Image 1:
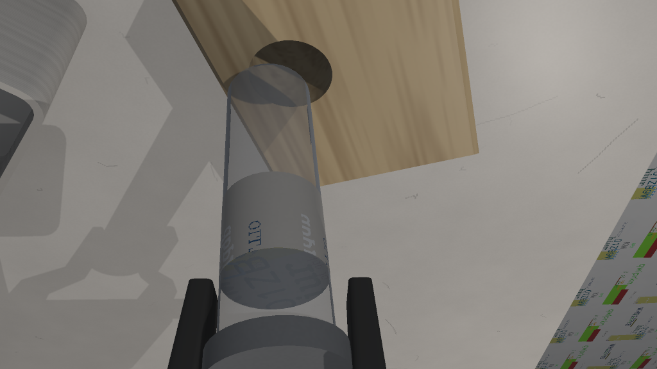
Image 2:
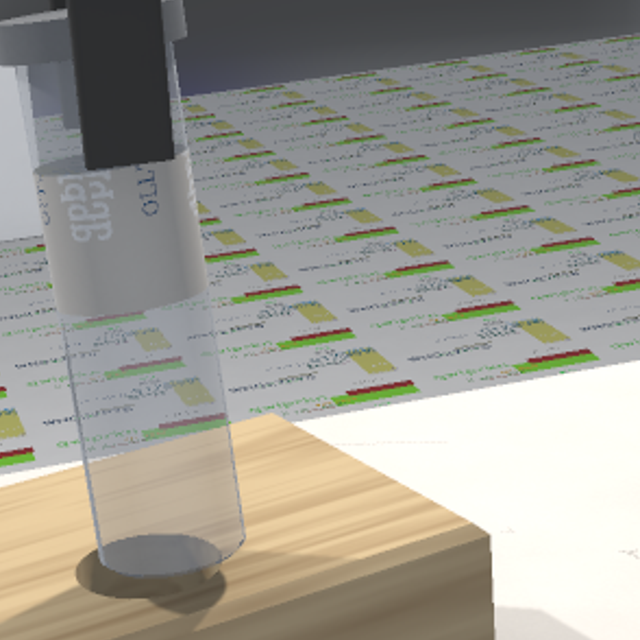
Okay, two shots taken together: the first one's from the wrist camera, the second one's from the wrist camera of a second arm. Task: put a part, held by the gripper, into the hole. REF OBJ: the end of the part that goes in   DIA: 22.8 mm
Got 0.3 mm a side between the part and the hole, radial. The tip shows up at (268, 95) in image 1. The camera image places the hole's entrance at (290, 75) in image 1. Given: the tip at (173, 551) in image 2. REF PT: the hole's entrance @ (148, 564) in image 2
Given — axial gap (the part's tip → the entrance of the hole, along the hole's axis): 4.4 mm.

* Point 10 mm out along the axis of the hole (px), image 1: (289, 99)
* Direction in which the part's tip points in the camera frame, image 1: [-0.09, -0.73, 0.67]
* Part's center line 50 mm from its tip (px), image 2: (122, 234)
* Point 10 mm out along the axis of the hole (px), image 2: (142, 506)
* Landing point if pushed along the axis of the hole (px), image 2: (176, 577)
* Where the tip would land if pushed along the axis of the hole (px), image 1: (269, 85)

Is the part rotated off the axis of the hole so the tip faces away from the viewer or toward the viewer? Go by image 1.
Away

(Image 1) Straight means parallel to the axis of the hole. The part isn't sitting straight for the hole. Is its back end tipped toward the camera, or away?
Toward

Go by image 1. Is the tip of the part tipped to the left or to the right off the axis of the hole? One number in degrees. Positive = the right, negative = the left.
-4

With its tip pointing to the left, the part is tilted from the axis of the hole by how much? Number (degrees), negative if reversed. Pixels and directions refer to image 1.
4

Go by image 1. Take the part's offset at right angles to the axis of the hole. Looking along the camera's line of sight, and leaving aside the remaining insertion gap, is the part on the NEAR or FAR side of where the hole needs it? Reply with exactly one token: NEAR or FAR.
FAR

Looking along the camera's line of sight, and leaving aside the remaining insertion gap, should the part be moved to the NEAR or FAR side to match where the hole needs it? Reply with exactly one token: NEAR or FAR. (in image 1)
NEAR

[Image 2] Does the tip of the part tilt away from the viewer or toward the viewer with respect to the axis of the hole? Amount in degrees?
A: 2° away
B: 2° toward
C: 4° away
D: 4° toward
D

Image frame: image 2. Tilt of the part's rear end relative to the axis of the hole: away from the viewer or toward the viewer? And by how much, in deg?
Away, 4°
